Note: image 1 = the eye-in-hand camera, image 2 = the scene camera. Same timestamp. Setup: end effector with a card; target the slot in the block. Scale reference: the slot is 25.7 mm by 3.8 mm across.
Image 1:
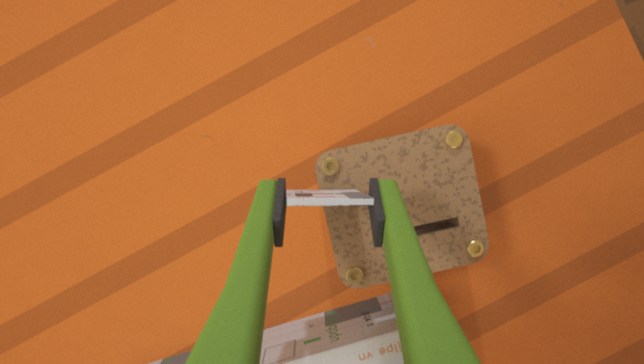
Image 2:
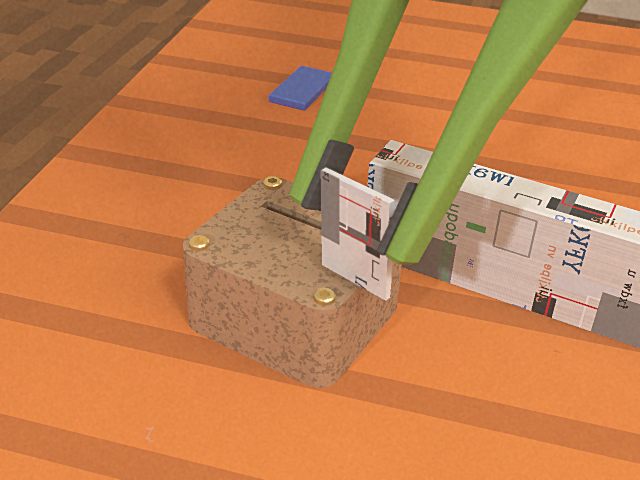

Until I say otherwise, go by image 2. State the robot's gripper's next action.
Swing the card's tail end 3° right, pivoting on its leading end. Roll it 12° counterclockwise, as seen from its tail end. Shift the card 18.2 mm left and 34.2 mm farther from the camera. Then push it straight in.
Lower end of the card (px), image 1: (321, 192)
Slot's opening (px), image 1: (423, 229)
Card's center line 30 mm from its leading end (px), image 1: (330, 201)
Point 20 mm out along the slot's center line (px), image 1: (439, 240)
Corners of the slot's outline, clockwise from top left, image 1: (387, 232), (457, 216), (459, 227), (389, 242)
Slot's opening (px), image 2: (297, 216)
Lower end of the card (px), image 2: (355, 281)
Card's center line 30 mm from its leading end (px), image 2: (356, 190)
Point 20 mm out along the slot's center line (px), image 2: (299, 162)
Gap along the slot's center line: 3.1 mm
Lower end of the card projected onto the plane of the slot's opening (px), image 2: (354, 289)
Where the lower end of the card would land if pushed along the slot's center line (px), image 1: (321, 192)
